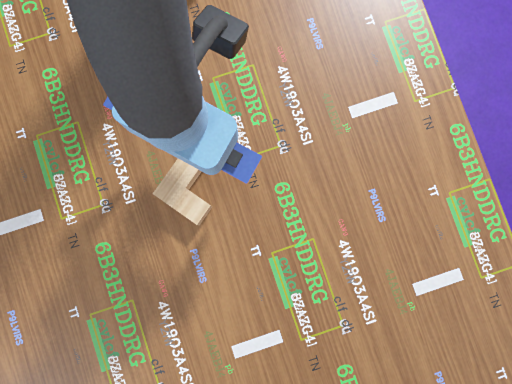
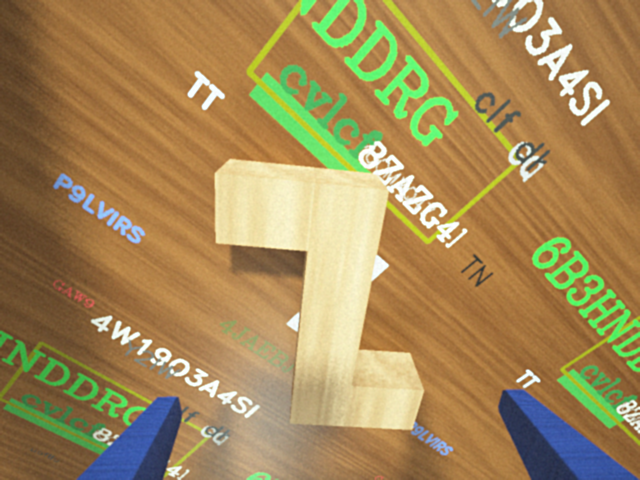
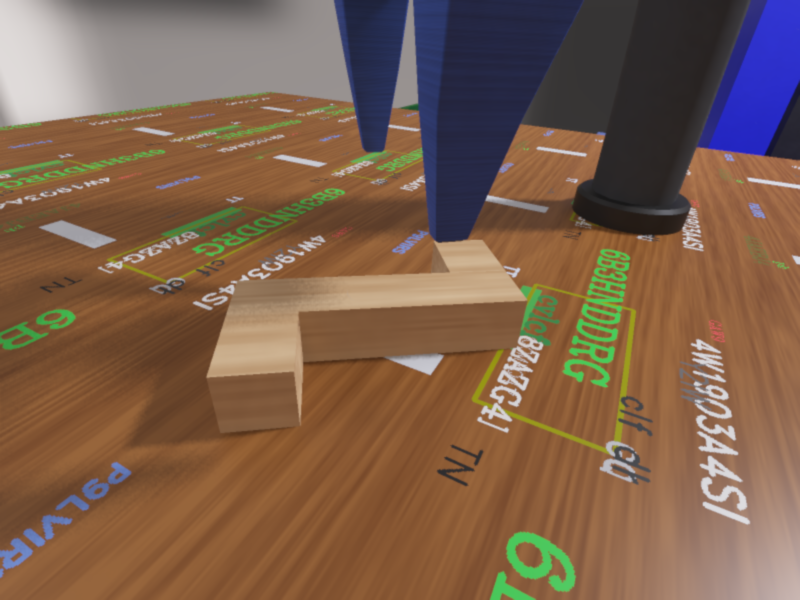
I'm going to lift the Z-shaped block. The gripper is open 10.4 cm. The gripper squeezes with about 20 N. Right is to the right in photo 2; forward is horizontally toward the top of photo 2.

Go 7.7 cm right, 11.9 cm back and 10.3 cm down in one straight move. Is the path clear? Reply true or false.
false
